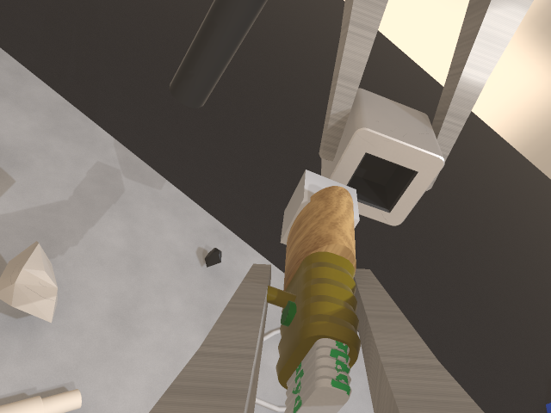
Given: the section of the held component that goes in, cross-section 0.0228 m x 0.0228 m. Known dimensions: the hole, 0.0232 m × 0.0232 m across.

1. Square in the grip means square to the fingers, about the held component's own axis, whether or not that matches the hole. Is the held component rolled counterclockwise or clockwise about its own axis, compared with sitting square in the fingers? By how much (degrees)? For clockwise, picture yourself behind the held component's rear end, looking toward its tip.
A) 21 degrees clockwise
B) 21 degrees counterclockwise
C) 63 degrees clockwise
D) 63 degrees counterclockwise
A

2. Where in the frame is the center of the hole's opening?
[378, 184]

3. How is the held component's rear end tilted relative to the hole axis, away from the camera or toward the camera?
toward

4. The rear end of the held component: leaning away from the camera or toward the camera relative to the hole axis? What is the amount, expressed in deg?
toward, 4 degrees

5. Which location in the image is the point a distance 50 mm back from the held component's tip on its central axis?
[318, 281]

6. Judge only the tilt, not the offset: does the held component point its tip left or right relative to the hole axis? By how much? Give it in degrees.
left, 1 degree

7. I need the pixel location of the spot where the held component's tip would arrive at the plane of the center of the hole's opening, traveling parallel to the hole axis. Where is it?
[319, 182]

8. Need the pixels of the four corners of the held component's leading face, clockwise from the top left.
[306, 169], [354, 188], [331, 226], [286, 209]

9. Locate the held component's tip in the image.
[319, 199]

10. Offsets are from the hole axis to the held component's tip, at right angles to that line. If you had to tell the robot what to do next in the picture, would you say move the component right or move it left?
I'd say move it right.

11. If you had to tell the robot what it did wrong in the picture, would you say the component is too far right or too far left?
I'd say it's too far left.

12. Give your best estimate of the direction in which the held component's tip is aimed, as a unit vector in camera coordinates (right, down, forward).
[0.09, -0.56, 0.82]

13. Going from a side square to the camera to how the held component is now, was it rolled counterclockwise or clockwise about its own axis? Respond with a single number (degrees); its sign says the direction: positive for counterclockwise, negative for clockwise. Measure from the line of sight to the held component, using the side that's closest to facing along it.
-24

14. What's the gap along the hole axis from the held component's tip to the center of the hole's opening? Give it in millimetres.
12.7 mm

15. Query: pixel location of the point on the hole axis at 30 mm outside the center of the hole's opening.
[385, 228]
